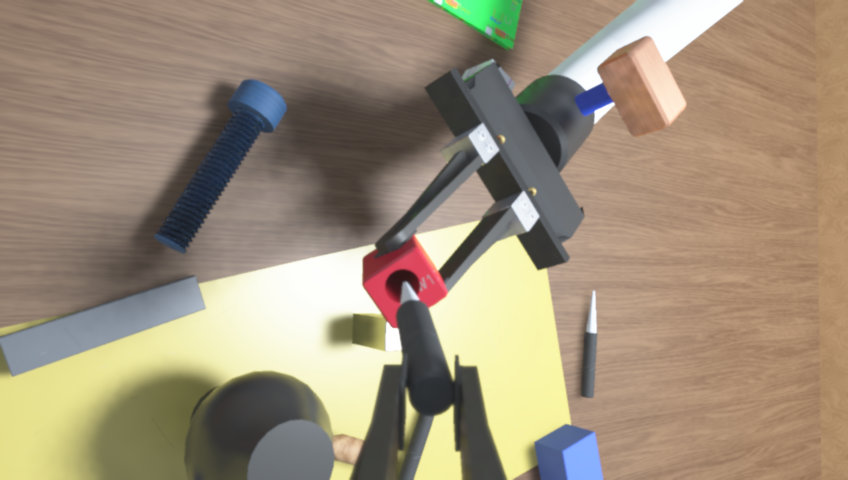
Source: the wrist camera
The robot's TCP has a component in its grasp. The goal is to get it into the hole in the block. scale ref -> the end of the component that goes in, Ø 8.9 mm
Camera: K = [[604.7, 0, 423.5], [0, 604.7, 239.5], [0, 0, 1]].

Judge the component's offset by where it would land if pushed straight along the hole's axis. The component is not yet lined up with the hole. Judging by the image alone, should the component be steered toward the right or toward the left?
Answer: Toward the left
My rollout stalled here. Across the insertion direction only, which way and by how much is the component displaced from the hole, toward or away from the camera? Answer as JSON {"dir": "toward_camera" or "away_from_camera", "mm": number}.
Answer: {"dir": "toward_camera", "mm": 4.4}
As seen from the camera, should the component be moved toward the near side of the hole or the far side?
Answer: far
